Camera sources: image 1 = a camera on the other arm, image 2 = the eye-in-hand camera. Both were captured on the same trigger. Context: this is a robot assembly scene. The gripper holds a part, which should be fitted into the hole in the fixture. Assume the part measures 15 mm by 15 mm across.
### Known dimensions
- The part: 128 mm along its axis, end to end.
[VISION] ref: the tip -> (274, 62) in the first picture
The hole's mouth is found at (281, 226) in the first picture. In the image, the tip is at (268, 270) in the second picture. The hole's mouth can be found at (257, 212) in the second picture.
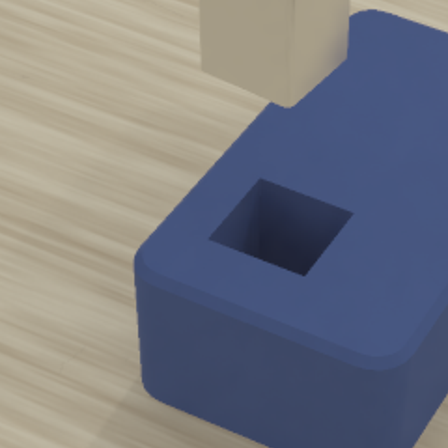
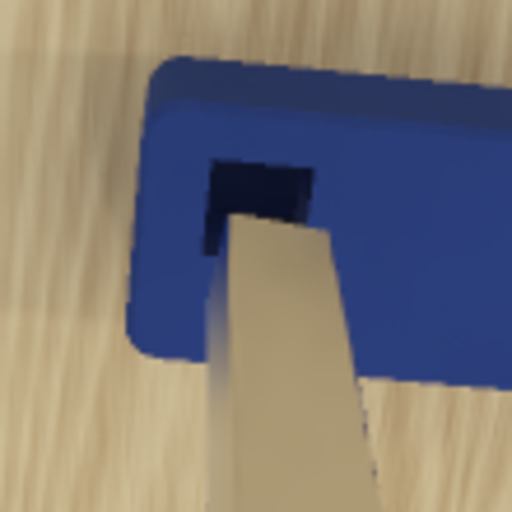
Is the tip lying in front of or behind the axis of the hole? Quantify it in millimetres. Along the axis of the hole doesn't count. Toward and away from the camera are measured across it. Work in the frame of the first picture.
1 mm behind

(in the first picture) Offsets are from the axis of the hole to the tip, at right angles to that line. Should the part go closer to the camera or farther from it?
Closer

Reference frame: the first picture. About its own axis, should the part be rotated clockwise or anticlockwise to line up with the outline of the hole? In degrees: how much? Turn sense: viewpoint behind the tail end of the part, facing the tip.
6° anticlockwise

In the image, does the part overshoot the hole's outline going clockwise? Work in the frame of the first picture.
Yes.

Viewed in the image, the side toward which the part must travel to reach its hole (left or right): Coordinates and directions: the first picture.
Right
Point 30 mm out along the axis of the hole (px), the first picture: (286, 54)
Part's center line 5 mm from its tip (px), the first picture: (274, 30)
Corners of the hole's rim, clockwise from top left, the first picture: (260, 178), (354, 213), (304, 276), (207, 239)
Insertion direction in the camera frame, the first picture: [-0.05, 0.62, 0.78]
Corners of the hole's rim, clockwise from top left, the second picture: (211, 158), (315, 168), (301, 264), (201, 254)
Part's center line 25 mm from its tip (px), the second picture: (275, 348)
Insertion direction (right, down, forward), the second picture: [0.02, -0.46, 0.89]
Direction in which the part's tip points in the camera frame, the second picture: [0.01, -0.45, 0.89]
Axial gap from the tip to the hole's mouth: 28 mm
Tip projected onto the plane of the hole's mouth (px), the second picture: (262, 200)
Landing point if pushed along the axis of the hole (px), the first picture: (271, 219)
